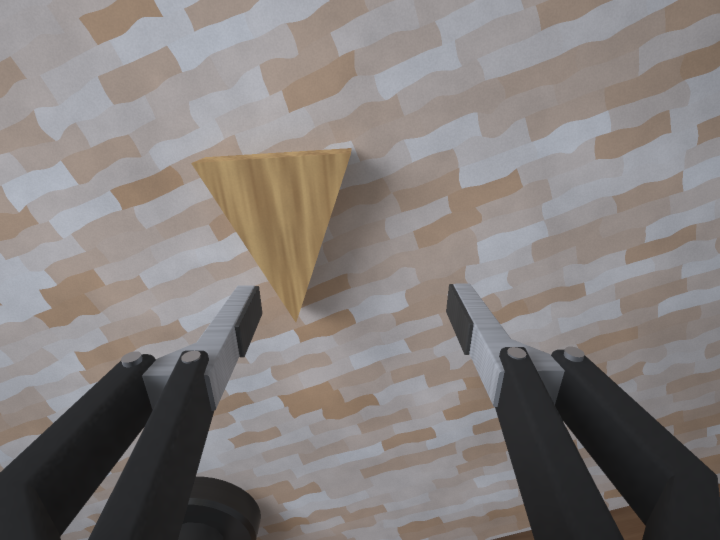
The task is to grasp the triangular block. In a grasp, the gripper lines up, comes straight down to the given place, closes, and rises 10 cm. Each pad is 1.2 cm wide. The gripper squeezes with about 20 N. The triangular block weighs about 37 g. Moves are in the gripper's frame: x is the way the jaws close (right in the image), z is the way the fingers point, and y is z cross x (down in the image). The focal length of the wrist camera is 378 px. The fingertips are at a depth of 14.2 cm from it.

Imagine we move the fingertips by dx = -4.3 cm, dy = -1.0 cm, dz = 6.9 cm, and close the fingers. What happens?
It's held firmly, and lifts cleanly.

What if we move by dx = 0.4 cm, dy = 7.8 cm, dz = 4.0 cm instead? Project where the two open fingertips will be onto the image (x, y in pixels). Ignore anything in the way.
[300, 386] and [425, 385]
